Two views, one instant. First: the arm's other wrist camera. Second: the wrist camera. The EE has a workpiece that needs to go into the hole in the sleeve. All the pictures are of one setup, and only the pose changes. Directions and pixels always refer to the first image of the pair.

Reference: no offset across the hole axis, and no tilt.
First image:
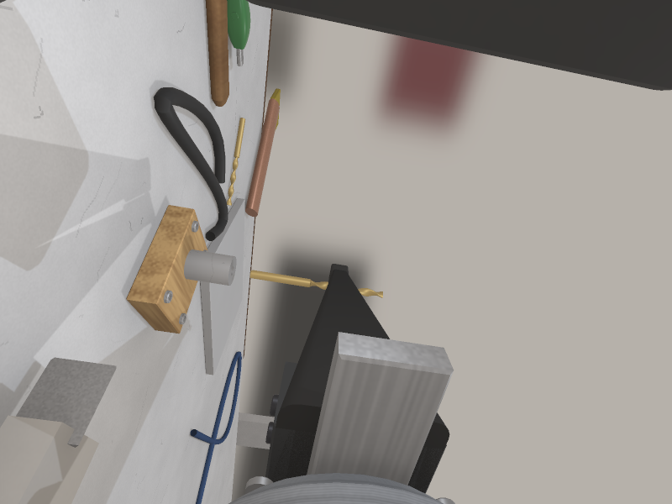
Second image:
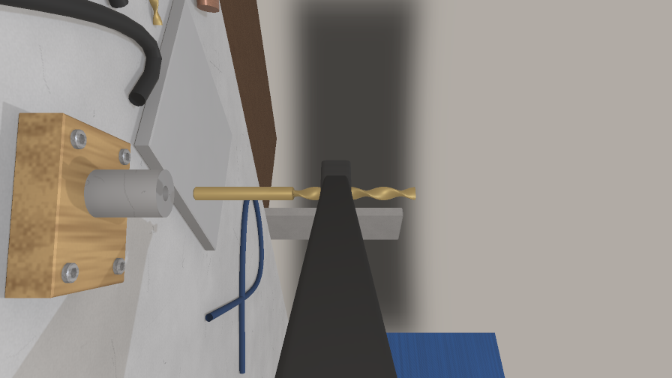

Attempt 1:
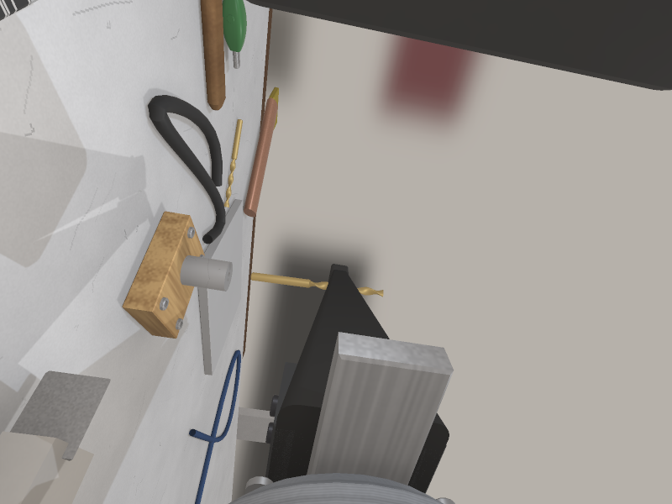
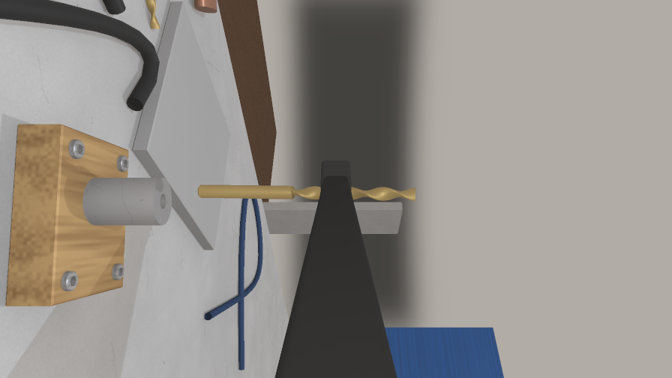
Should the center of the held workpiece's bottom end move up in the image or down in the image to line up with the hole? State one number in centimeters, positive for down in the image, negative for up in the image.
0.19
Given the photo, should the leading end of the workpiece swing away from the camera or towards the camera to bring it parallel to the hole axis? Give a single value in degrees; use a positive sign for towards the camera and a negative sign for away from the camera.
7
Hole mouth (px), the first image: (228, 276)

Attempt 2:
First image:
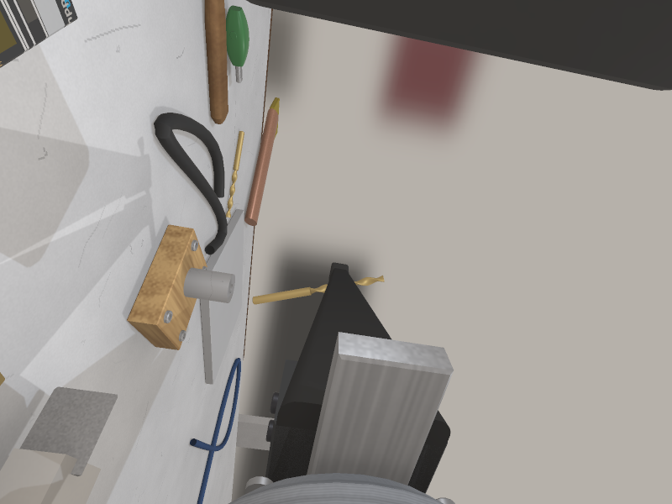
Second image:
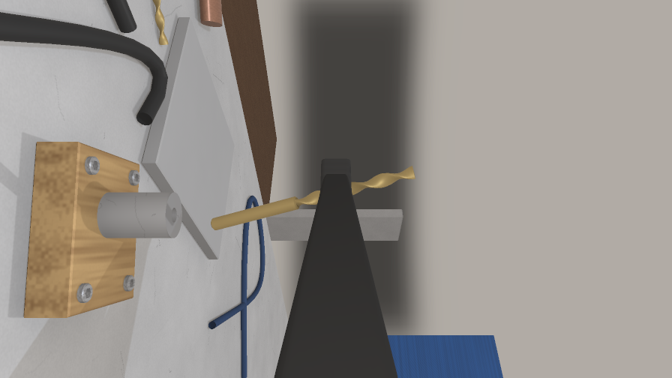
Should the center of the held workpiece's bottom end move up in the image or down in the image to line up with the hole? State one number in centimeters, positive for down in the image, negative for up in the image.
-0.40
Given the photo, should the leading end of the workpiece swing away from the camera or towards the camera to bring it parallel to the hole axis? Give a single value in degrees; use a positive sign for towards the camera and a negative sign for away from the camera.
11
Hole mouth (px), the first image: (231, 288)

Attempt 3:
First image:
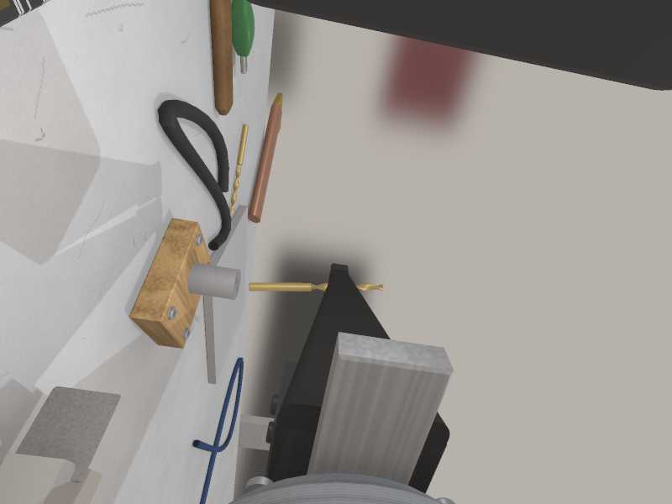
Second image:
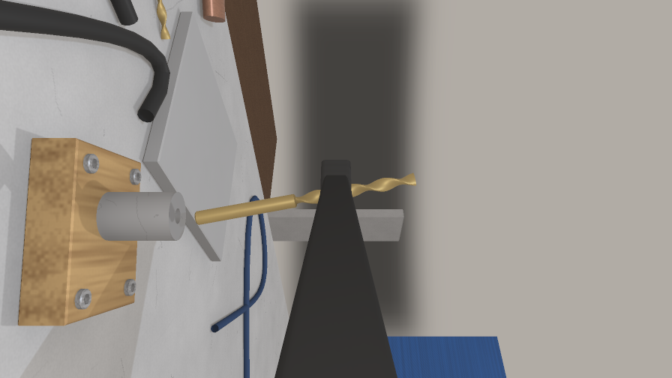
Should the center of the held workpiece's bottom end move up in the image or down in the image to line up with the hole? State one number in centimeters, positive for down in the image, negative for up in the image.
-0.01
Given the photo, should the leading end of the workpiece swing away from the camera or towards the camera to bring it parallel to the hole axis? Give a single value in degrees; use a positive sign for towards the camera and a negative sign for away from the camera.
-6
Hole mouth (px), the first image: (237, 284)
